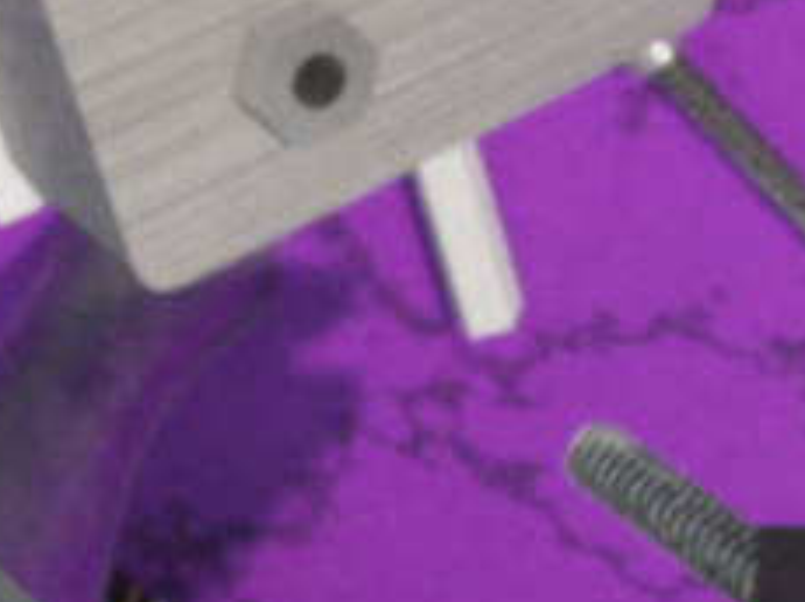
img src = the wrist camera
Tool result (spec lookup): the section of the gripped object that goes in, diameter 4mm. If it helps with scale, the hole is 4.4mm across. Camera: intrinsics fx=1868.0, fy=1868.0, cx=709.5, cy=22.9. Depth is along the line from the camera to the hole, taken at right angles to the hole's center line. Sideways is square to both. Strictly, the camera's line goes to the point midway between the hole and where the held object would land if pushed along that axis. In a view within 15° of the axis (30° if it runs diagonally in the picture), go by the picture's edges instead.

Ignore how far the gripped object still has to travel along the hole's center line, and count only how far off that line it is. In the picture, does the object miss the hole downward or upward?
It misses downward in the picture.

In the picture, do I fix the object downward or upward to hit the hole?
Fix it upward in the picture.

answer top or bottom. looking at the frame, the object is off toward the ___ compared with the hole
bottom
